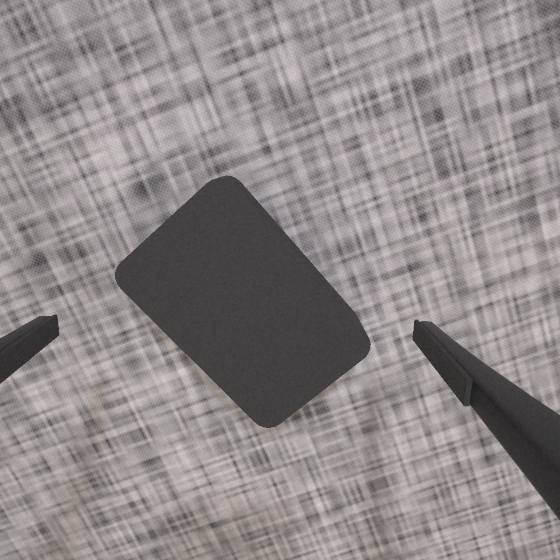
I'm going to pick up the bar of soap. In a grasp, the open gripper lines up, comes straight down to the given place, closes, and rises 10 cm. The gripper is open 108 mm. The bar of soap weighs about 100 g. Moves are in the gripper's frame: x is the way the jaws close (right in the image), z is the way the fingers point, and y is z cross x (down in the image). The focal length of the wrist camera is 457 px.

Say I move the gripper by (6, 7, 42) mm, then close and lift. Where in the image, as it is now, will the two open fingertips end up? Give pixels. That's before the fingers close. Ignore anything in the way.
(123, 303) and (394, 307)

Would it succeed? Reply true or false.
true

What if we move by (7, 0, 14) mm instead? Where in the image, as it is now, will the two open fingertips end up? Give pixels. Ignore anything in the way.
(98, 310) and (420, 314)

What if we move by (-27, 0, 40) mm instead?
(35, 287) and (313, 291)

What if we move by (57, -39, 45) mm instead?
(254, 187) and (536, 193)

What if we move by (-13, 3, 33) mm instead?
(62, 300) and (351, 304)

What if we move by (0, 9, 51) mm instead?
(116, 302) and (375, 306)
